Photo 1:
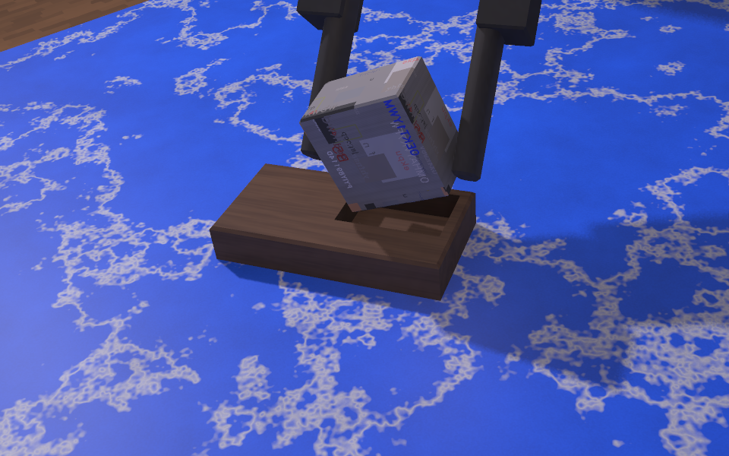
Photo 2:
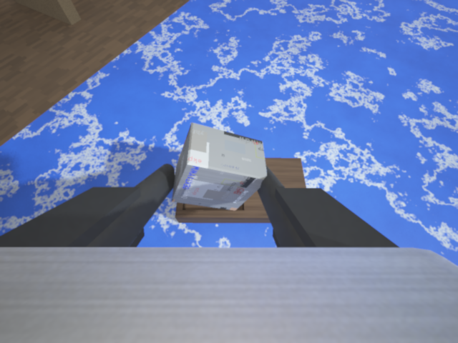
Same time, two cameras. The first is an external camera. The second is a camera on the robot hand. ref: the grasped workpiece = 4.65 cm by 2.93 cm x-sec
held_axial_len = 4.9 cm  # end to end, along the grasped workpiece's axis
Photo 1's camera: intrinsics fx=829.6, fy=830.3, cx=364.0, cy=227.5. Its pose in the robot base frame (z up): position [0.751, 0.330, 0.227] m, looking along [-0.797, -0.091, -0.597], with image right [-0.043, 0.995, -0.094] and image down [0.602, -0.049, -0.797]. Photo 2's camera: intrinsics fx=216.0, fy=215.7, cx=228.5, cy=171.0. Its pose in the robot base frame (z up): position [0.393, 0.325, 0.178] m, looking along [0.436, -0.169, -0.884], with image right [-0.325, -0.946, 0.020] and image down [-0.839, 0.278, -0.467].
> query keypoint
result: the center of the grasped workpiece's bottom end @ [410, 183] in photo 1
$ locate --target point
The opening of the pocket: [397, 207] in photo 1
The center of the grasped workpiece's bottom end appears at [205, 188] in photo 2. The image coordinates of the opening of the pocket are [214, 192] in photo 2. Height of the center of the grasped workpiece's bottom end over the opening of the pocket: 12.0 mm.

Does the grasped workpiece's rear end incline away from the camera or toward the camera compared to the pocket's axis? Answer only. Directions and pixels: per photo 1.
away

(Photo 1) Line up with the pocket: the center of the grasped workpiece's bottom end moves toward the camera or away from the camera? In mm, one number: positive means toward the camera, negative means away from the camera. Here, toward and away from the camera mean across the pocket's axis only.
0

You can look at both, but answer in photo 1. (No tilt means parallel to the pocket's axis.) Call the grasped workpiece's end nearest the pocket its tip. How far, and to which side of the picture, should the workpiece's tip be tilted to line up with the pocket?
21.1° to the left
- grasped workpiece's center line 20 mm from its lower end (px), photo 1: [390, 146]
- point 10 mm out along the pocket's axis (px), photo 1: [396, 188]
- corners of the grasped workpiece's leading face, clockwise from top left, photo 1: [377, 172], [465, 154], [448, 195], [355, 212]
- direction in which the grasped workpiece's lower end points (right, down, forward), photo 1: [0.45, 0.75, 0.49]
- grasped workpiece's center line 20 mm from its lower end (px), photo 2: [213, 175]
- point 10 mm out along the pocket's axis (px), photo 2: [213, 187]
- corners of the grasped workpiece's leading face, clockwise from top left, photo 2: [177, 167], [232, 178], [233, 209], [172, 201]
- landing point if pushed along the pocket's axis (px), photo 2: [206, 194]
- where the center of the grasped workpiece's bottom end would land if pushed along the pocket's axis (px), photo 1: [412, 206]
